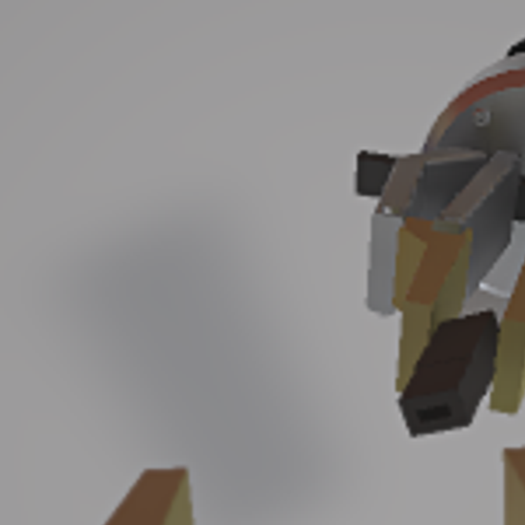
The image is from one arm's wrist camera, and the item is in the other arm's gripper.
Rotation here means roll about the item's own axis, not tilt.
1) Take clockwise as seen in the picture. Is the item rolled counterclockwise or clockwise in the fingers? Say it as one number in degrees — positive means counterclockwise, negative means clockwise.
25

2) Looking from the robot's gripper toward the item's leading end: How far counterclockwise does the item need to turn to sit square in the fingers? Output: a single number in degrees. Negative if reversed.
25

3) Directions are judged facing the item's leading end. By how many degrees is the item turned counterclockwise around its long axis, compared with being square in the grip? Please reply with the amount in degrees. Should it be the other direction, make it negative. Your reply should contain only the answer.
25
